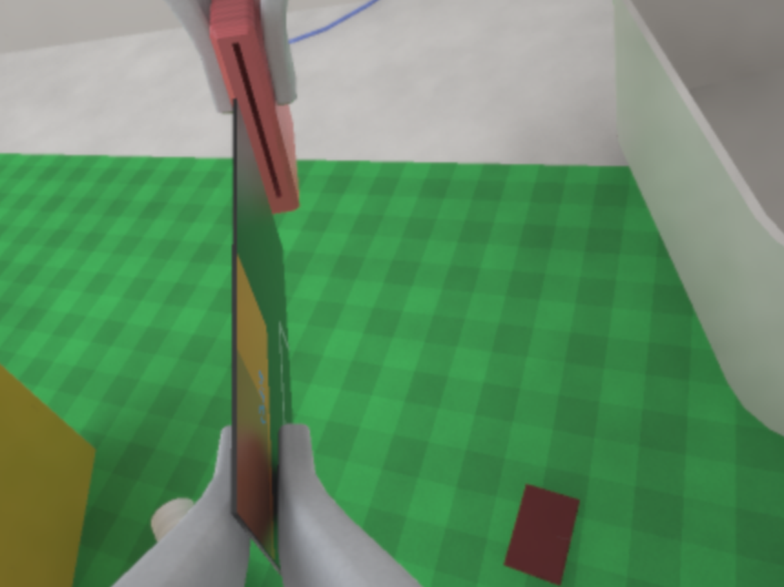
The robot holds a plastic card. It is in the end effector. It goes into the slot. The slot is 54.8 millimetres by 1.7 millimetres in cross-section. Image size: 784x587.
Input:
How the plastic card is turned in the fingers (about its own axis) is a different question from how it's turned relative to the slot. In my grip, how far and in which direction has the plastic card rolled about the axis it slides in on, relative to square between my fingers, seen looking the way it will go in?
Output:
12° counterclockwise

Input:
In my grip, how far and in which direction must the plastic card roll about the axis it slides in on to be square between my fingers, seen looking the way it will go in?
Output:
12° clockwise

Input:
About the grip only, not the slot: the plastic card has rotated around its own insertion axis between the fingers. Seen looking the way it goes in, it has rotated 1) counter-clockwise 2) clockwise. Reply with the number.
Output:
1
